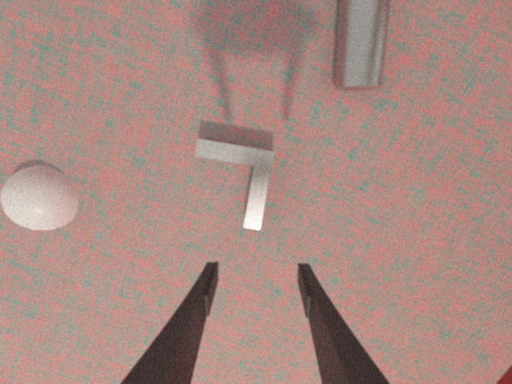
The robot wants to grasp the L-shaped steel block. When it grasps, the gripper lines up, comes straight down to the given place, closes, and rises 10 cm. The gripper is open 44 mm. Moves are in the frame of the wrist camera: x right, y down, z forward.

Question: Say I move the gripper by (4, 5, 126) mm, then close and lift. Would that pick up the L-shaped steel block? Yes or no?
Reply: No
